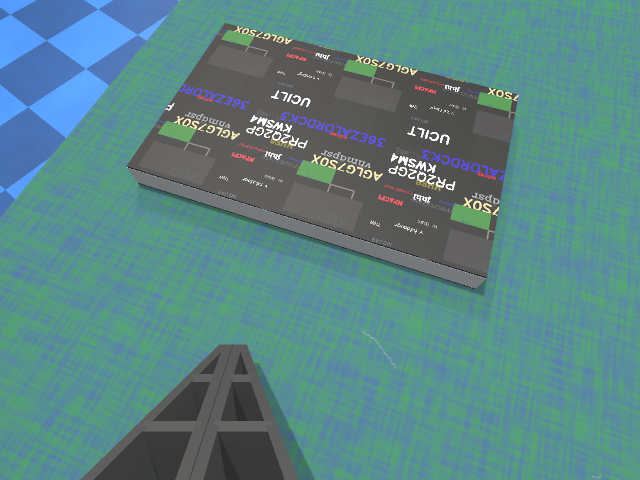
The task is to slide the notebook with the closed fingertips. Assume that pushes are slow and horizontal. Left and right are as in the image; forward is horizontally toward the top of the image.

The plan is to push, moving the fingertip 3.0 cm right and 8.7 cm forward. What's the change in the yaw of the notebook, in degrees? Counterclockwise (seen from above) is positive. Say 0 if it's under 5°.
0

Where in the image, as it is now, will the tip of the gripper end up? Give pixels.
(323, 154)

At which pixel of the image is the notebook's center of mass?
(332, 138)

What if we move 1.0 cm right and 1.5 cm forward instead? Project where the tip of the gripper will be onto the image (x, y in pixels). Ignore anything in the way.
(267, 317)

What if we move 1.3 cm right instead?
(273, 362)
